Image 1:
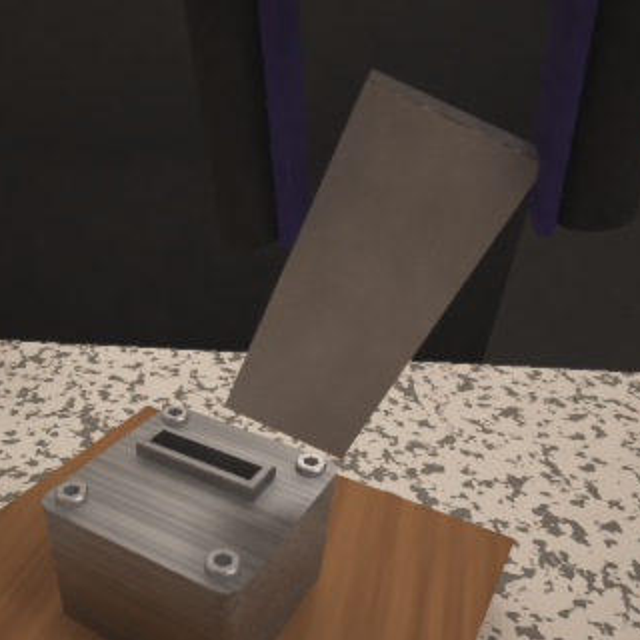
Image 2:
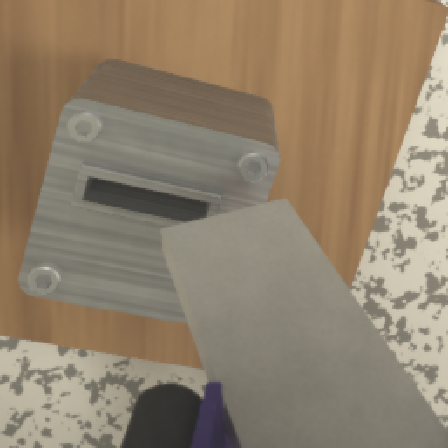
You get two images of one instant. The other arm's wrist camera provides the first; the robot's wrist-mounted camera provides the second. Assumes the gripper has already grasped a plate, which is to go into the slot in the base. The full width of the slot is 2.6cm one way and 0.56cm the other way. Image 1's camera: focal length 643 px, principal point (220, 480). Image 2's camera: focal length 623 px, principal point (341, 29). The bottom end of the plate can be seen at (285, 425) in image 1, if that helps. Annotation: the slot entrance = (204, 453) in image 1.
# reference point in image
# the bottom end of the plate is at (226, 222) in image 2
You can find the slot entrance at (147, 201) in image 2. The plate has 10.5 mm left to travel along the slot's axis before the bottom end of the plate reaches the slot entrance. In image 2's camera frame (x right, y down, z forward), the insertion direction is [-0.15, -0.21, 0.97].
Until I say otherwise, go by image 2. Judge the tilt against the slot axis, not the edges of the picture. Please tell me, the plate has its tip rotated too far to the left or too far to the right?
Too far to the left.
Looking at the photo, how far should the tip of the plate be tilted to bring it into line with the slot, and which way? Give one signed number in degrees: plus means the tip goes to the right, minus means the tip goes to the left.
20°
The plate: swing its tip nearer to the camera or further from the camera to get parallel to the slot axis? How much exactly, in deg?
4° further
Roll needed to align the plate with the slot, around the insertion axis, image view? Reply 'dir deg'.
cw 17
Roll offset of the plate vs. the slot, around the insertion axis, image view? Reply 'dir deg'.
ccw 17
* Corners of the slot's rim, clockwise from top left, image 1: (148, 441), (163, 429), (263, 467), (249, 480)
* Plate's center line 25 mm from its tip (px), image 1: (338, 329)
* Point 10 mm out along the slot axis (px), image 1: (204, 414)
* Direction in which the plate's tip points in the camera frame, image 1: [-0.30, 0.60, 0.74]
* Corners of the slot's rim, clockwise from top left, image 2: (88, 176), (210, 203), (203, 226), (81, 200)
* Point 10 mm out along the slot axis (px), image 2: (139, 225)
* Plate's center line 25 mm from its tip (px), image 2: (271, 309)
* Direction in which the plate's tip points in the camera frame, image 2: [-0.46, -0.33, 0.83]
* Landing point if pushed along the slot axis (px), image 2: (227, 198)
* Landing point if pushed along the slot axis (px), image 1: (281, 467)
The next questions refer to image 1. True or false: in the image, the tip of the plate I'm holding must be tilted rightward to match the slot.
True
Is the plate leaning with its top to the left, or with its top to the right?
Top to the right
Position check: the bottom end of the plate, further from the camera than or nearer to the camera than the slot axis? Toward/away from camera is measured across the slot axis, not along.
Nearer
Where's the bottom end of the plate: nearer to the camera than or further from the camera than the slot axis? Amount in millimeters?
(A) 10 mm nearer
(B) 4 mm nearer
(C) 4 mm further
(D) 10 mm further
B
